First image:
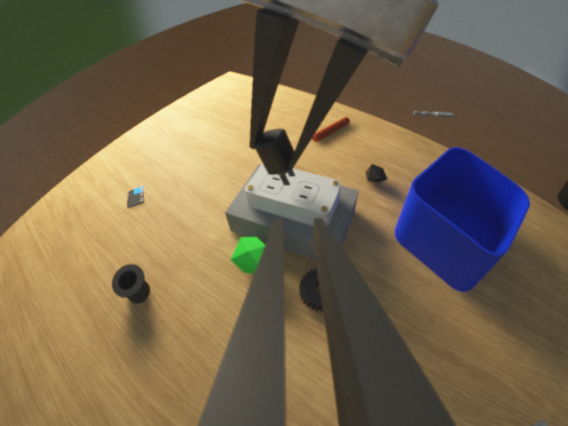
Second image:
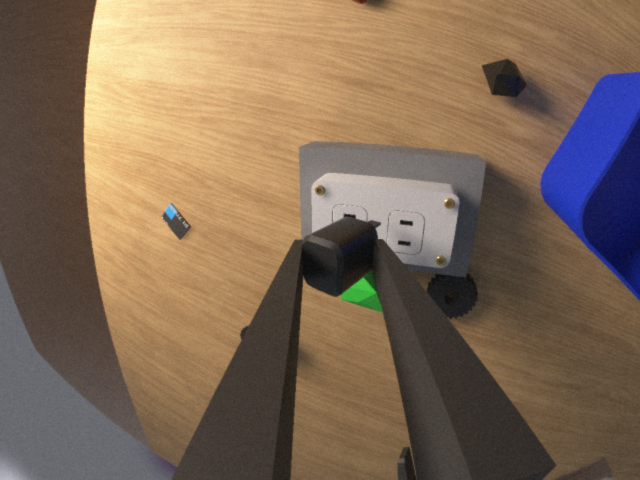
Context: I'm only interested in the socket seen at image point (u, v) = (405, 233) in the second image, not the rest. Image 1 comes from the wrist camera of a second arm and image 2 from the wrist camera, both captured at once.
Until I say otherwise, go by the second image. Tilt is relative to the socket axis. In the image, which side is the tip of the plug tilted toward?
Right

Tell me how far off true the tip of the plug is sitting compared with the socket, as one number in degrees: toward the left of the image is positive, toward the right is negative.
-20°

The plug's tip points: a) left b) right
b

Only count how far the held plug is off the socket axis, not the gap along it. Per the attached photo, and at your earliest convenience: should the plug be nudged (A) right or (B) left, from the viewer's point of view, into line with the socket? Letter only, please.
A

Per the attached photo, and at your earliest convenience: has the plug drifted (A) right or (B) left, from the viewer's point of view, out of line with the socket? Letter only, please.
B

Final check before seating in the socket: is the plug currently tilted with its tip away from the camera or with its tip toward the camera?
It is tilted with its tip 4° toward the camera.

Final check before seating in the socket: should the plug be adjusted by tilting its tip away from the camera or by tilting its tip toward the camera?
It should be adjusted by tilting its tip 4° away from the camera.
